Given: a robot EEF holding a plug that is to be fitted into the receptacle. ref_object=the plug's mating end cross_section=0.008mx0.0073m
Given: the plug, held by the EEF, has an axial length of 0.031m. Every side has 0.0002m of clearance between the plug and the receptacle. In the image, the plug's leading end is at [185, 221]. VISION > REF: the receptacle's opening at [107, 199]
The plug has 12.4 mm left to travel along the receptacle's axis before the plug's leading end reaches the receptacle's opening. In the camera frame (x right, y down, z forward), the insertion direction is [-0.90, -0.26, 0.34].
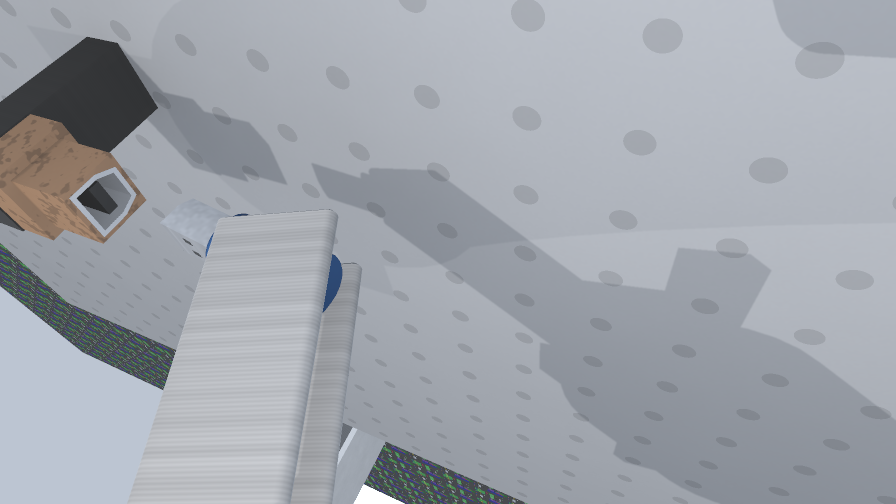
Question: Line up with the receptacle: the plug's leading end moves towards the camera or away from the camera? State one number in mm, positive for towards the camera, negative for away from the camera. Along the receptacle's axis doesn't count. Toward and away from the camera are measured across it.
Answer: 6.0
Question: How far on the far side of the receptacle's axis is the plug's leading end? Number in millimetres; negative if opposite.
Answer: 6.0
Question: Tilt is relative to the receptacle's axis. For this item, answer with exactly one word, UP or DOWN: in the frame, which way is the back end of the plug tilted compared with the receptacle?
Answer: DOWN
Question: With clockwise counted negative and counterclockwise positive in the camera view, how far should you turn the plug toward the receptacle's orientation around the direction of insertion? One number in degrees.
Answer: -2.2°
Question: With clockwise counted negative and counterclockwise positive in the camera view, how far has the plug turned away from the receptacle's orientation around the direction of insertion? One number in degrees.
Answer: +2.2°
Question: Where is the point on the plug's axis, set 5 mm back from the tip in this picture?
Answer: [204, 231]
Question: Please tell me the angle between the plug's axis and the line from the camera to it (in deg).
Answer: 44.7°
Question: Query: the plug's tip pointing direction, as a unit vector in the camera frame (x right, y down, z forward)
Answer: [-0.85, -0.36, 0.38]
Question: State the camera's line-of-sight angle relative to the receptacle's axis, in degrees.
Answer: 40.1°
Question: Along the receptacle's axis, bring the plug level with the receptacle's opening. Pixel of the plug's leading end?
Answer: [135, 205]
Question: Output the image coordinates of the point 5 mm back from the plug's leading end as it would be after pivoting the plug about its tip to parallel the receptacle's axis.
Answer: [206, 228]
